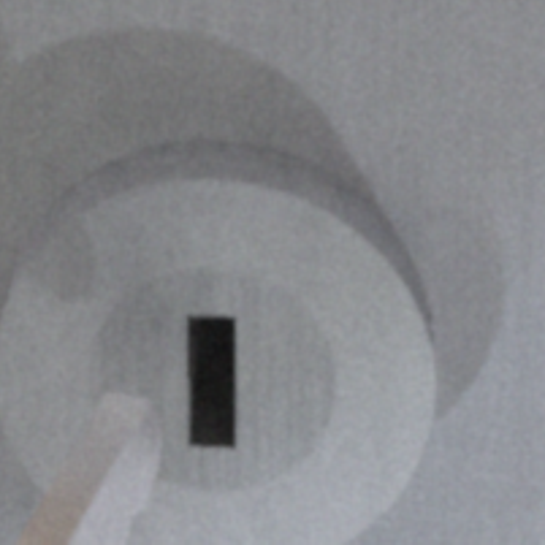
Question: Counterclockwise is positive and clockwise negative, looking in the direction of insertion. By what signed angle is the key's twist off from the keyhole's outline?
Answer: -3°

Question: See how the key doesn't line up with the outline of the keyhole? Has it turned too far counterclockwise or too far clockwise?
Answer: clockwise

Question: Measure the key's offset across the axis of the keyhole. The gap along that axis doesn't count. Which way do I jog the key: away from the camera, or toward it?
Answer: toward

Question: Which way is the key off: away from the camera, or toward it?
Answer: away

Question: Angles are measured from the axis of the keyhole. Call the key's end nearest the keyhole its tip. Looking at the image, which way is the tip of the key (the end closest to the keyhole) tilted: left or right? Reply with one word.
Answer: right

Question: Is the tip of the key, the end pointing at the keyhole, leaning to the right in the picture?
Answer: Yes

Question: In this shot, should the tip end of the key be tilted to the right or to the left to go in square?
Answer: It should be tilted to the left.

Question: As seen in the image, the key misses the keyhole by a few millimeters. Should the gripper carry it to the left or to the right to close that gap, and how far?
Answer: To the right, 4 mm
